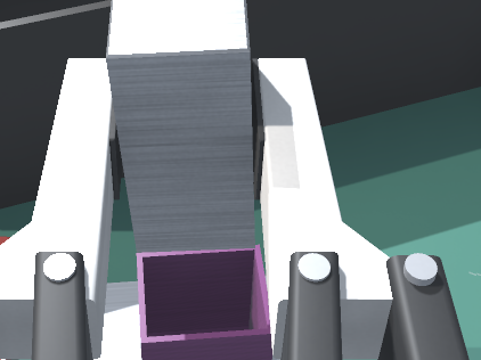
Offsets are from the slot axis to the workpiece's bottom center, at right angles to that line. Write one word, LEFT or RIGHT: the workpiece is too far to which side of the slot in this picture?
LEFT
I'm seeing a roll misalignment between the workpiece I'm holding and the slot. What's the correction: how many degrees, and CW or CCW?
5° CCW
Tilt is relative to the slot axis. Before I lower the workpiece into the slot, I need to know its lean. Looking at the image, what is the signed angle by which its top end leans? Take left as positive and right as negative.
4°
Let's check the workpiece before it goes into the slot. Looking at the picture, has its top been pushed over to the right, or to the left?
Left
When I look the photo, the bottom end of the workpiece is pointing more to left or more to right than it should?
right
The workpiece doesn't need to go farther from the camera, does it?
No, it doesn't.
